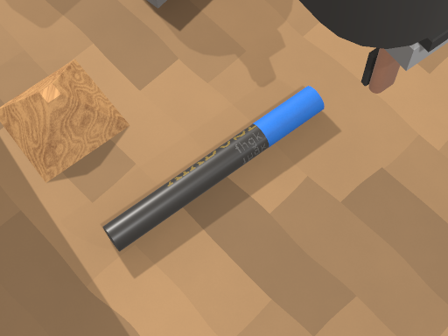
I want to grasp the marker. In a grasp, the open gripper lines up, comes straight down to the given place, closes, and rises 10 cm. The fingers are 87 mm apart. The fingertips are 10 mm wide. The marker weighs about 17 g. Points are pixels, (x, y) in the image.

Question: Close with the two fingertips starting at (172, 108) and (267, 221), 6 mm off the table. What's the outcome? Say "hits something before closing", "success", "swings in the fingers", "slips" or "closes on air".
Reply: success
